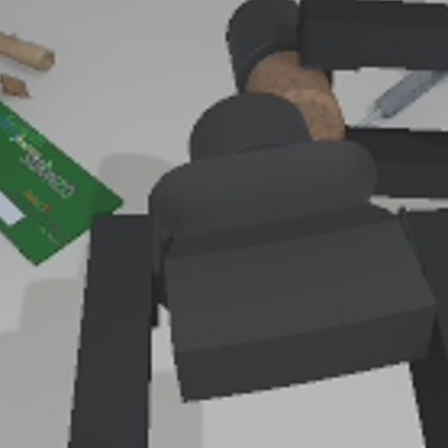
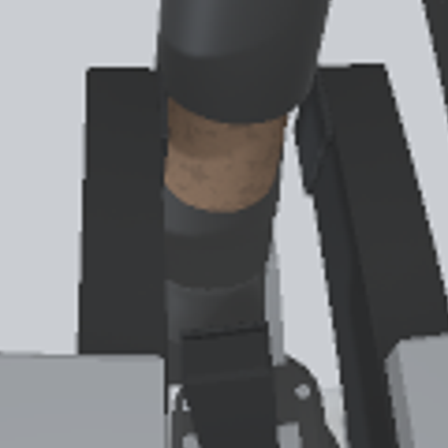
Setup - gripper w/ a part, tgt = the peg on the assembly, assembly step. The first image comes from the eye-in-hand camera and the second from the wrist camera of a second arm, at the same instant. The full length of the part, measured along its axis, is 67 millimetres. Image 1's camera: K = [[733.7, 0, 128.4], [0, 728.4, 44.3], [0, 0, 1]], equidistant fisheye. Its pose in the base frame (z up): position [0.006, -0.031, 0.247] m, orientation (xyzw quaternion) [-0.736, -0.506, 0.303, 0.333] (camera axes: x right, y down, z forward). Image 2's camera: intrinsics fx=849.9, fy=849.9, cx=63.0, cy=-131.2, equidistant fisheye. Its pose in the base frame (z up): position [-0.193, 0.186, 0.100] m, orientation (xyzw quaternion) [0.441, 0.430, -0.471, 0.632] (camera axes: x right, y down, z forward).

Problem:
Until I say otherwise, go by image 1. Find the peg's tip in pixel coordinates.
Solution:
[301, 133]
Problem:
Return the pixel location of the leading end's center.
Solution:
[248, 141]
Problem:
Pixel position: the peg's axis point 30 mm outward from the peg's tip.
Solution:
[323, 201]
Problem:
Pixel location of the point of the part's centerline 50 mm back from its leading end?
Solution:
[289, 289]
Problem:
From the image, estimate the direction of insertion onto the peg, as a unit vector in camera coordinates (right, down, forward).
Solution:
[0.05, -0.38, 0.92]
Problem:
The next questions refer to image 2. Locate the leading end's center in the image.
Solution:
[215, 132]
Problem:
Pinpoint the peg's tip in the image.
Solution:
[216, 173]
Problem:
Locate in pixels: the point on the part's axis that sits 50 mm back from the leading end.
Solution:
[210, 276]
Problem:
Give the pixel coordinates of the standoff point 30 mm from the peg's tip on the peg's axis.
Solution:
[200, 258]
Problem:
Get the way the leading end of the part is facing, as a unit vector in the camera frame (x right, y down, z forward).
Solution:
[-0.09, -0.91, -0.41]
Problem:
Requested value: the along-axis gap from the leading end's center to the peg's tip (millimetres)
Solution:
2 mm
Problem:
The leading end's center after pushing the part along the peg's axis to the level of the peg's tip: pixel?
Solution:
[216, 125]
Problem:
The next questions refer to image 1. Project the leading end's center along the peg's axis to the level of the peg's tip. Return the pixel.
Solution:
[247, 137]
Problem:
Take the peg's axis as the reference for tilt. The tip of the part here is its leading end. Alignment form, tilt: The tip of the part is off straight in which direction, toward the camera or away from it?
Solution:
The tip is off straight by 6° toward the camera.
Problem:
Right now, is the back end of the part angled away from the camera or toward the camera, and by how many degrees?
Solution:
Away from the camera, 6 degrees
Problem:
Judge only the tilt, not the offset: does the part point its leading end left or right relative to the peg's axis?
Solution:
left
